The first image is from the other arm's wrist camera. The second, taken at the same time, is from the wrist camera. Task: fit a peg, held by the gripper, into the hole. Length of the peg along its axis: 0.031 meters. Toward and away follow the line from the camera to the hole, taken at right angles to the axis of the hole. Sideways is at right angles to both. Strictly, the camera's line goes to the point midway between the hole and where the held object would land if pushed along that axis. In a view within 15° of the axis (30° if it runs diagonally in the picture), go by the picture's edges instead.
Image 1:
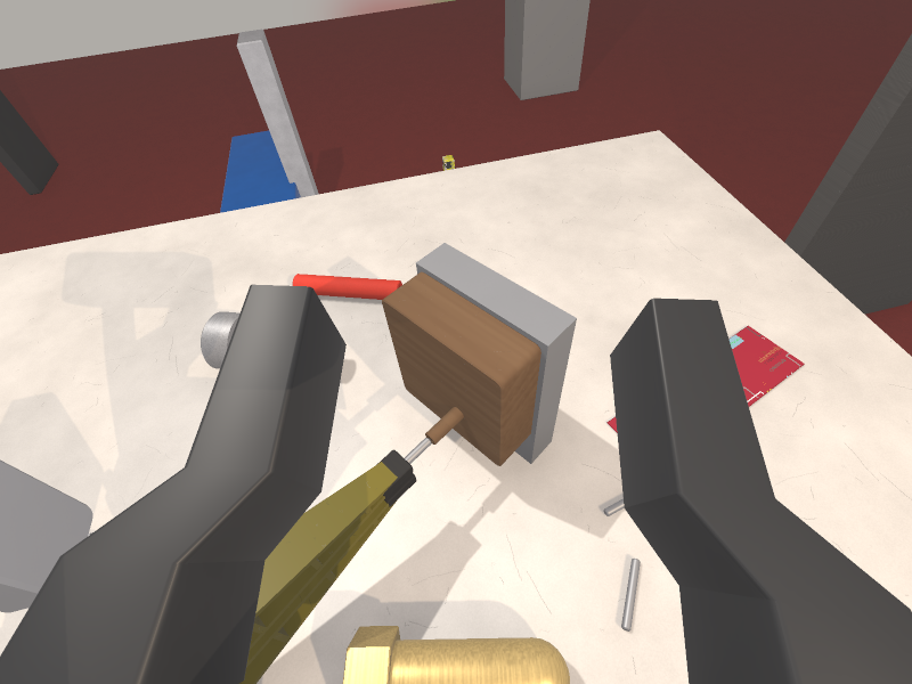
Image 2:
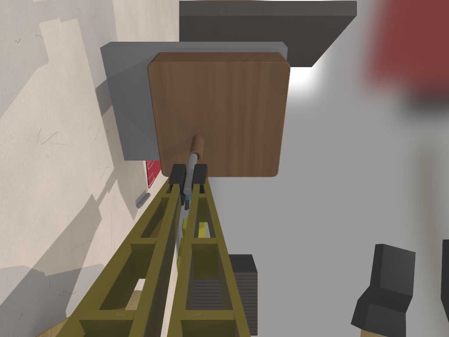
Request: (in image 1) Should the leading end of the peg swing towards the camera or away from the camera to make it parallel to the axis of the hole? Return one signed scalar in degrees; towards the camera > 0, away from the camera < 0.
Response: 0
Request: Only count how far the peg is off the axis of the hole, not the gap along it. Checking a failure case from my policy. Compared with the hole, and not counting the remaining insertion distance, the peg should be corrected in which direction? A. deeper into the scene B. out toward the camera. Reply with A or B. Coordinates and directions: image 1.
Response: B
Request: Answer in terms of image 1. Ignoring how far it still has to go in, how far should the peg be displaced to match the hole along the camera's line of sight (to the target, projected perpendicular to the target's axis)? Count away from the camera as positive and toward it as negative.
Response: -1 mm
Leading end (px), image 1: x=429, y=440
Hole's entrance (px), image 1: x=430, y=439
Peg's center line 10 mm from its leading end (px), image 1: x=413, y=455
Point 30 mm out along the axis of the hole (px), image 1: x=379, y=487
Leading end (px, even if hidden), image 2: x=193, y=156
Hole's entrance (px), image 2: x=195, y=156
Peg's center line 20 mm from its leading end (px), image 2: x=190, y=178
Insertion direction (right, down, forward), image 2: [0.00, -0.54, 0.84]
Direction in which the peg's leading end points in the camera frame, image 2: [0.00, -0.54, 0.84]
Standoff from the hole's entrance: 0 mm
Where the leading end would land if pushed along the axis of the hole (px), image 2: x=193, y=156
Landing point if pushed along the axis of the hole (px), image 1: x=429, y=439
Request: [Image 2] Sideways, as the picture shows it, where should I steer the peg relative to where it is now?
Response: Further right
